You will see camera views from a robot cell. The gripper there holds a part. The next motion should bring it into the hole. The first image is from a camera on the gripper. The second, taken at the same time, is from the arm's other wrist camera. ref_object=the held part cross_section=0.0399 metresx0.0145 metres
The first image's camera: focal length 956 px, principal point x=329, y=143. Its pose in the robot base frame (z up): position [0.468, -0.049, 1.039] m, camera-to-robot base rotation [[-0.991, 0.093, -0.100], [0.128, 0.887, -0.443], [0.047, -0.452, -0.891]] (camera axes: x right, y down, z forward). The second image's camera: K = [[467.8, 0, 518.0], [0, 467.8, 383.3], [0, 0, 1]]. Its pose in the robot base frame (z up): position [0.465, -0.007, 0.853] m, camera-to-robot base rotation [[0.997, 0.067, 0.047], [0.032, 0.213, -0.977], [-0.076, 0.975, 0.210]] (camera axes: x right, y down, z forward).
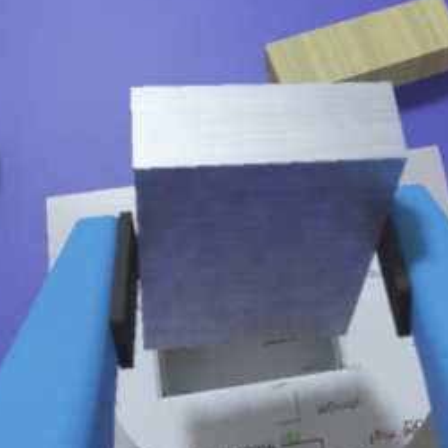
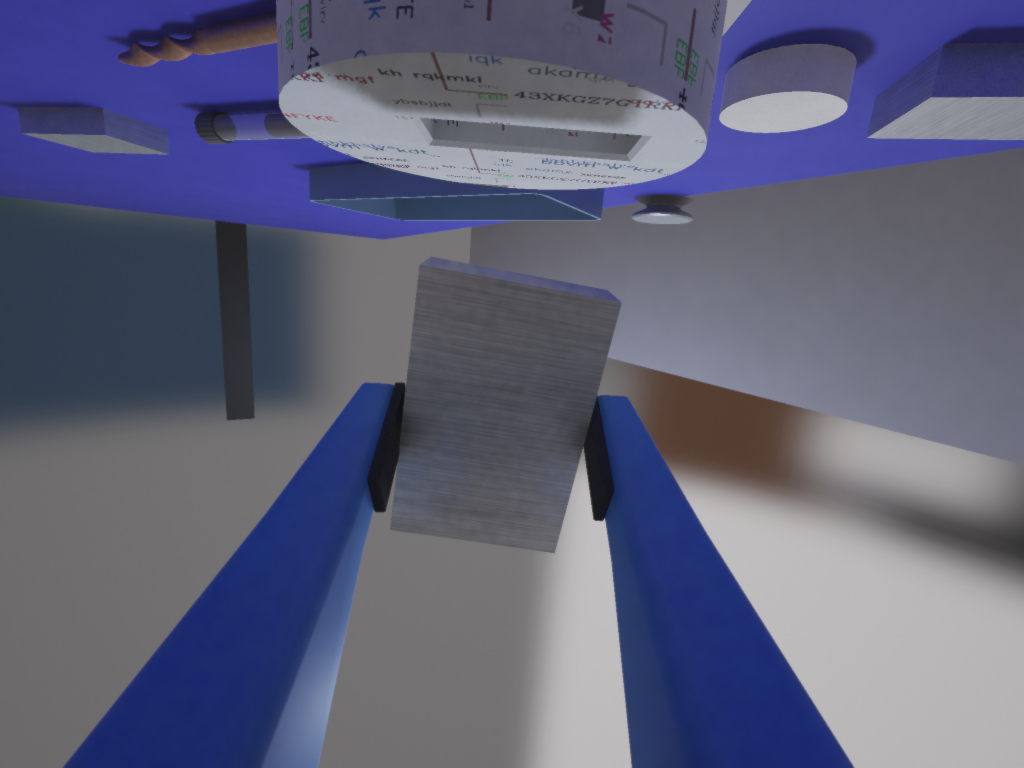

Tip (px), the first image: x=243, y=309
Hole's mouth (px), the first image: x=249, y=348
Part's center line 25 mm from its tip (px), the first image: x=252, y=247
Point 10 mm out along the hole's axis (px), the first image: x=248, y=336
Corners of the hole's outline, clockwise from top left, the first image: x=154, y=329, x=333, y=302, x=344, y=368, x=161, y=397
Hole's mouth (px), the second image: x=530, y=141
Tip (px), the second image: x=521, y=278
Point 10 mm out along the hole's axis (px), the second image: x=526, y=195
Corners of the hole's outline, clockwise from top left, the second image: x=416, y=119, x=645, y=137, x=626, y=159, x=432, y=144
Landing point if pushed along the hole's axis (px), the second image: x=531, y=142
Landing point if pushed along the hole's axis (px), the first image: x=247, y=343

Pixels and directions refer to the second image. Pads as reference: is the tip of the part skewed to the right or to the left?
Right

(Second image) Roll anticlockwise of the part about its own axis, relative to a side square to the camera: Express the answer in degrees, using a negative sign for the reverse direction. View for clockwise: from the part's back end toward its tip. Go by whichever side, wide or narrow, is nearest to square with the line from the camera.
-3

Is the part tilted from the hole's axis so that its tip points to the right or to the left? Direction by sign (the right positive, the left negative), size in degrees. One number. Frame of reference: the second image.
6

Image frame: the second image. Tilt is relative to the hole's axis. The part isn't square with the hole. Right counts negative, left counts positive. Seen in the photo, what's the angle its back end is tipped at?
6°

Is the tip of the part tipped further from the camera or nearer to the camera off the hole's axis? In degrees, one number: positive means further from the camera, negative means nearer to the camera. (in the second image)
-8

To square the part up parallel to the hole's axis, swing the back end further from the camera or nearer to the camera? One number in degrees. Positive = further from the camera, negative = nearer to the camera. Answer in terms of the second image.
-8

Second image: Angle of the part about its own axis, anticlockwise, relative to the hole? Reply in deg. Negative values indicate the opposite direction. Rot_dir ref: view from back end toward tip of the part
-3

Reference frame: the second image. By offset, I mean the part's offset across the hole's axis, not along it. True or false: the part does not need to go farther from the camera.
True
